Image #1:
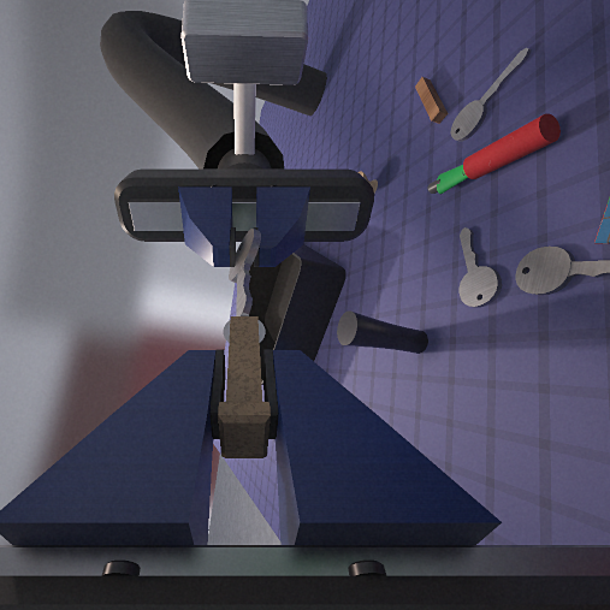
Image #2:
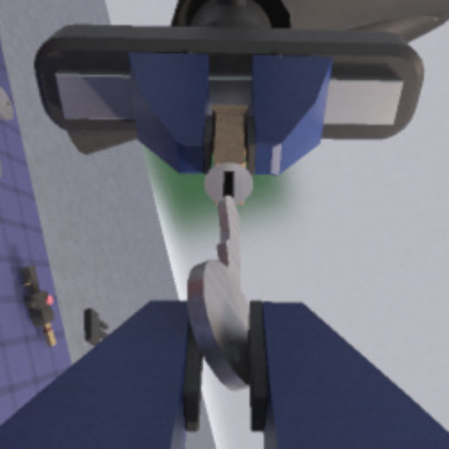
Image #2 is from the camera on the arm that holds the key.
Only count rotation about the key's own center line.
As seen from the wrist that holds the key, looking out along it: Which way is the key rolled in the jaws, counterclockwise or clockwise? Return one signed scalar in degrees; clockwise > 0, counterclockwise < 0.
-28
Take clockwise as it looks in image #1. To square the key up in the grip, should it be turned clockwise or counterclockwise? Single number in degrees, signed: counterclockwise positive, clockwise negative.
28
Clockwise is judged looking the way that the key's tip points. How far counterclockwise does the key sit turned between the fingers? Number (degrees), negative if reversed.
28
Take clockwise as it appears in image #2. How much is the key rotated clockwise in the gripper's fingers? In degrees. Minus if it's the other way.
-28
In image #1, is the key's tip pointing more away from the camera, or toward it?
Toward
